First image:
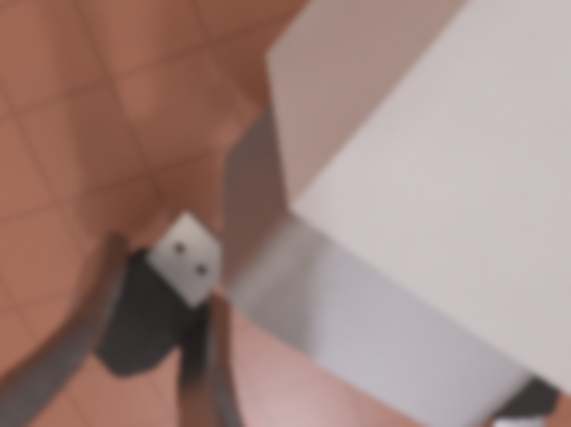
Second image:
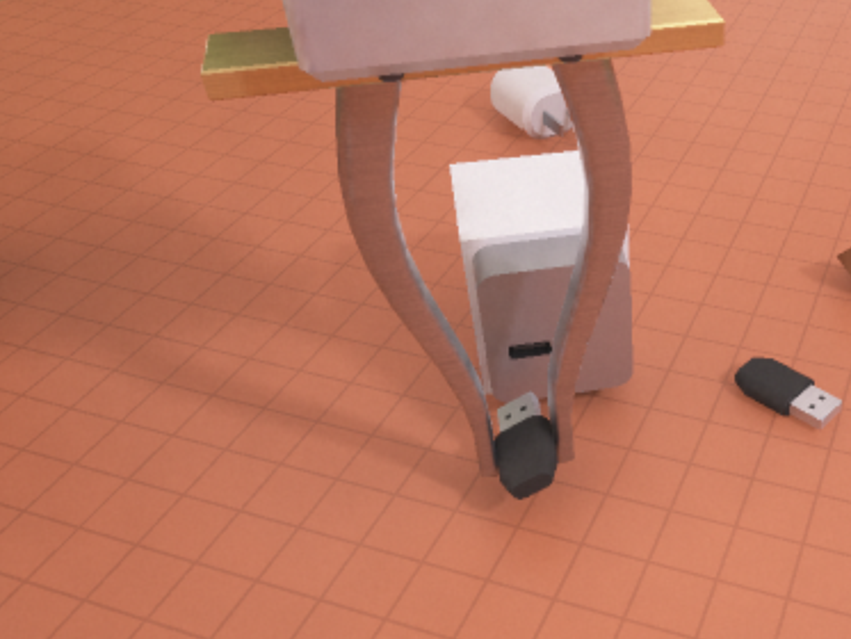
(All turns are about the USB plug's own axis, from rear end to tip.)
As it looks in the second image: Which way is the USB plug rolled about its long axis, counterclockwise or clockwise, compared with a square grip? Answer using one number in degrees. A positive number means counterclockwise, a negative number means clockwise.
26
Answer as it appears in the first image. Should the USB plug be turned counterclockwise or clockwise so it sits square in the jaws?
Counterclockwise
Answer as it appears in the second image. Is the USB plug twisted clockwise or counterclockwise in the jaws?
Counterclockwise
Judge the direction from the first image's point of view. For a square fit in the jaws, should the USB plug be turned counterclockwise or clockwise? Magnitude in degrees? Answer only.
Counterclockwise, 26°
